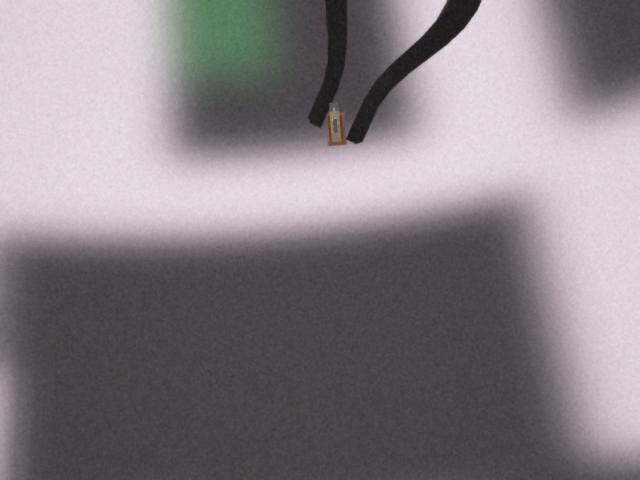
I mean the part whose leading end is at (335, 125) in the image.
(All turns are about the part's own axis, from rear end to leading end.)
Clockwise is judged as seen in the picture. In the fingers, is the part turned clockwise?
no
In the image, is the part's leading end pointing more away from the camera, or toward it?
toward
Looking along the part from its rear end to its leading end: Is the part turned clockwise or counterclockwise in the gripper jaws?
clockwise
